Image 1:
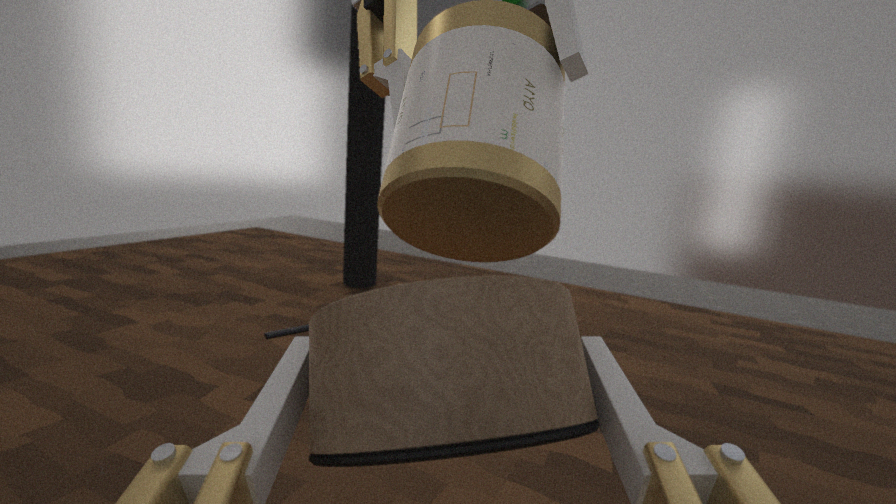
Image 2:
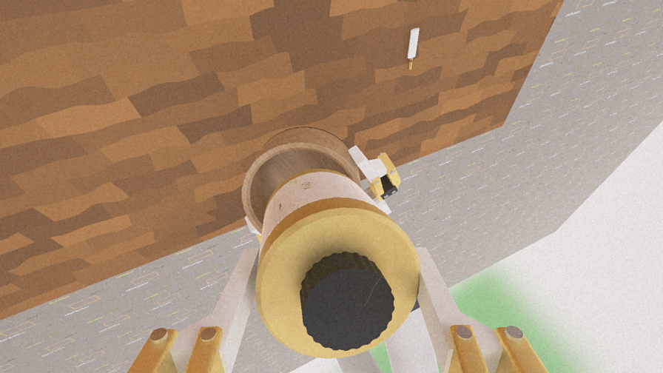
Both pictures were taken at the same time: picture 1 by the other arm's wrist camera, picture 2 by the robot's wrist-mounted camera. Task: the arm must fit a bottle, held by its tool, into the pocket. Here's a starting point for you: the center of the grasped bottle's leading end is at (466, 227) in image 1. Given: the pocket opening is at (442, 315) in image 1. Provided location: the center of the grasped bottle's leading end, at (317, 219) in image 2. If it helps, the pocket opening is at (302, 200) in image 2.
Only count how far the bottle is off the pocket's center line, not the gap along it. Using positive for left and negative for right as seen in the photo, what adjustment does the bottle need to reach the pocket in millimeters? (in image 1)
+11.8 mm
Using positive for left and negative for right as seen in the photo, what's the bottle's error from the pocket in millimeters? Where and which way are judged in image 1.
-11.8 mm
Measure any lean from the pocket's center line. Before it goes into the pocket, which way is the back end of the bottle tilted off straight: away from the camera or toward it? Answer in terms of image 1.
The back end is tilted 5.1° away from the camera.
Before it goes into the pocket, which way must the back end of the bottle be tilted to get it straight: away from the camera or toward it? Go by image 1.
The back end must be tilted 5.1° toward the camera.
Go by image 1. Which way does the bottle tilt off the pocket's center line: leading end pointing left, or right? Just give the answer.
left
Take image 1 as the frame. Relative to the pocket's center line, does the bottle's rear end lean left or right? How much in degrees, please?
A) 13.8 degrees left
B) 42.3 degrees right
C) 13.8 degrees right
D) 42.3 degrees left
C
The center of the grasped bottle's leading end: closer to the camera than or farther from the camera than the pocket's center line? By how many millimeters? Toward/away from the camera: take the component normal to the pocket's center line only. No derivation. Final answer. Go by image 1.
closer, 3.5 mm
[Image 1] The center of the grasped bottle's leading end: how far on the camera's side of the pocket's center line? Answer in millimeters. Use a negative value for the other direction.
3.5
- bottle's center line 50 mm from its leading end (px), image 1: (481, 117)
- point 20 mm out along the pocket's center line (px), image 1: (436, 258)
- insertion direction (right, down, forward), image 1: [0.11, 0.93, -0.35]
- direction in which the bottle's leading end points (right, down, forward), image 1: [-0.14, 0.90, -0.41]
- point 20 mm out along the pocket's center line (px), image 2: (299, 215)
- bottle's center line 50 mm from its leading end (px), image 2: (330, 257)
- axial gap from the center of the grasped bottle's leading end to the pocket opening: 29.1 mm
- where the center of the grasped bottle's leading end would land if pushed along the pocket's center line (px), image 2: (319, 197)
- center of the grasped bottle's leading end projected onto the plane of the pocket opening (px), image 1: (477, 308)
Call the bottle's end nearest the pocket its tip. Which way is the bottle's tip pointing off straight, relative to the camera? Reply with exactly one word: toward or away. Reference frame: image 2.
away
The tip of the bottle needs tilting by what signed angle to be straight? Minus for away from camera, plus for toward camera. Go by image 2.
+12.5°
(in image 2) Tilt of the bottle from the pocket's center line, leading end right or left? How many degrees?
left, 7.8 degrees
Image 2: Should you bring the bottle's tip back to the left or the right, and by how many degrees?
The right, 7.8°
